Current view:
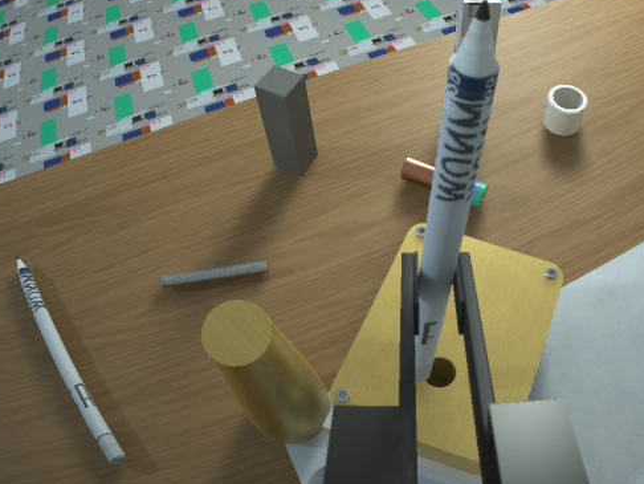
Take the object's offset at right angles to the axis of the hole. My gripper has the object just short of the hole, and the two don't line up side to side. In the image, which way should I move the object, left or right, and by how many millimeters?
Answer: Right, 7.8 mm
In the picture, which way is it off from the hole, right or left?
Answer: left
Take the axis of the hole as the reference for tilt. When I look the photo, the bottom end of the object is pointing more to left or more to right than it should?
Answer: left
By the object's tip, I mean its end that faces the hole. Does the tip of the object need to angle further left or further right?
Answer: Further right
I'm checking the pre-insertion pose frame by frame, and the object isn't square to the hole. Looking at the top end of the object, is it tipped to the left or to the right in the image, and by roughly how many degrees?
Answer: To the right, about 3°
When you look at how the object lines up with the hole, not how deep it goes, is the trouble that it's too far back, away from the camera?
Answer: No
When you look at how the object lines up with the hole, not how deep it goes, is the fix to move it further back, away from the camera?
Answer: Yes
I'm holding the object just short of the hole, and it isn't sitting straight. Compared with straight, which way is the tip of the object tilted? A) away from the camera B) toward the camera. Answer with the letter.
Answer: B
